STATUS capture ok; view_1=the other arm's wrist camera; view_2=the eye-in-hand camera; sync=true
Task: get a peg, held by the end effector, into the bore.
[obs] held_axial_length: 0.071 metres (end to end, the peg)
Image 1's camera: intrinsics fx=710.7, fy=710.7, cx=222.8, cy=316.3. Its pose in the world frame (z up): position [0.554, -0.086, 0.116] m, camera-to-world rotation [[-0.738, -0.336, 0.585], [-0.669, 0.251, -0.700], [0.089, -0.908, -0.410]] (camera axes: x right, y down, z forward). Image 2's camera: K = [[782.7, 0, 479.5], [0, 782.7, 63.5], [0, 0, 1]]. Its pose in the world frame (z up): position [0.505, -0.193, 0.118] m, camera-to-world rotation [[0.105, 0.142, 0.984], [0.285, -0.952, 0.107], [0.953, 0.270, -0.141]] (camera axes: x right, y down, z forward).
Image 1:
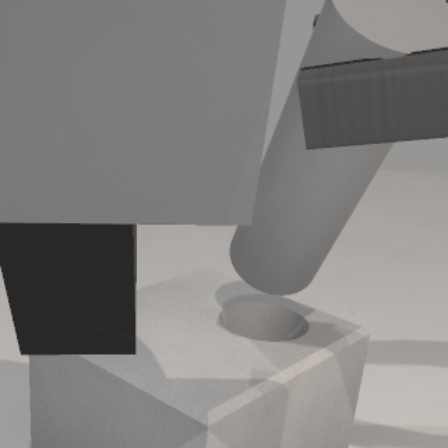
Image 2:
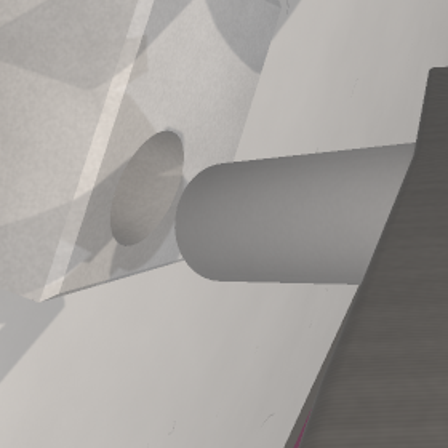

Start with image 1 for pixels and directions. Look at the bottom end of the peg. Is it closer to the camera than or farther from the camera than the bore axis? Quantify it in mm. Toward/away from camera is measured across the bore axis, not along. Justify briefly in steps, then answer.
Image 1: leading end at [273, 257], bore at [263, 321]
Image 2: leading end at [226, 221], bore at [149, 187]
Let g be the gap along the axis, d the offset away from image 1's camera, and s the offset to the right in image 1
s ≈ 0.4 mm
In image 1 it looks 15.9 mm out along the axis: 0.91 g + 0.41 d = 15.9
In image 2 it looks 1.5 mm across the axis (down is positive): 0.7 d + 0.72 s = 1.5
Solving: g = 16.7 mm, d = 1.7 mm
So: Farther, 1.7 mm

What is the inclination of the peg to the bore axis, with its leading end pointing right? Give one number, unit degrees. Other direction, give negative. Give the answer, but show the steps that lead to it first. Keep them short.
Leading end at [273, 257]
50 mm back along its center line: [348, 103]
If it were straight, that would be at [300, 40]
The difference has a component of 51.1 px right
At about 4.95 px/mm, that's 51.1 / 4.95 = 10.3 mm
Its tail end leans asin(10.3 / 50) = 12° that way, so its leading end points left
So: -12

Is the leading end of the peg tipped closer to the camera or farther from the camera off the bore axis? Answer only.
Farther

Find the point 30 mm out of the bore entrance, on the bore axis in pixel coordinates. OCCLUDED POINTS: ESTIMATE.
[278, 206]

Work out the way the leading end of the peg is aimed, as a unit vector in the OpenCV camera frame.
[-0.22, 0.51, 0.83]

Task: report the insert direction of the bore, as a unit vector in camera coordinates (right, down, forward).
[-0.09, 0.91, 0.41]

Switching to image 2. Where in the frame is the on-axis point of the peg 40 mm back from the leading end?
[382, 214]

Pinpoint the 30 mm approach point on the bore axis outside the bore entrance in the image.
[291, 234]

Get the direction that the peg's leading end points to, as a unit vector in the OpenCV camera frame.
[-0.82, 0.14, 0.56]

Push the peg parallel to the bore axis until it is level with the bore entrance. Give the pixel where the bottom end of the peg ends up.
[148, 195]

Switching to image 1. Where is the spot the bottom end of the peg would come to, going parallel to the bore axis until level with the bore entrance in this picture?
[265, 318]

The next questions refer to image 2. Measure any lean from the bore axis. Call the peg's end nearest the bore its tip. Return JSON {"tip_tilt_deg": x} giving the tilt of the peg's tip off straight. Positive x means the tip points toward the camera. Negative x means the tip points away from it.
{"tip_tilt_deg": -33}

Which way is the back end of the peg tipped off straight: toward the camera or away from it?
The back end is tipped toward the camera.
